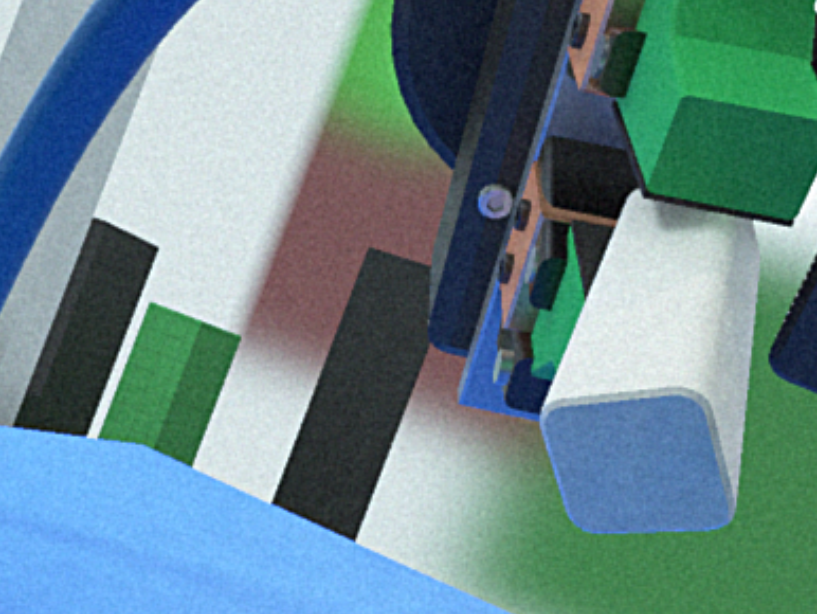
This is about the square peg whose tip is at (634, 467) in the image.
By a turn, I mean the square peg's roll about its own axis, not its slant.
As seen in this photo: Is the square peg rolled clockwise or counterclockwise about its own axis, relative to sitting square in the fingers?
Counterclockwise

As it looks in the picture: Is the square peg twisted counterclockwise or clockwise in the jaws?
Counterclockwise
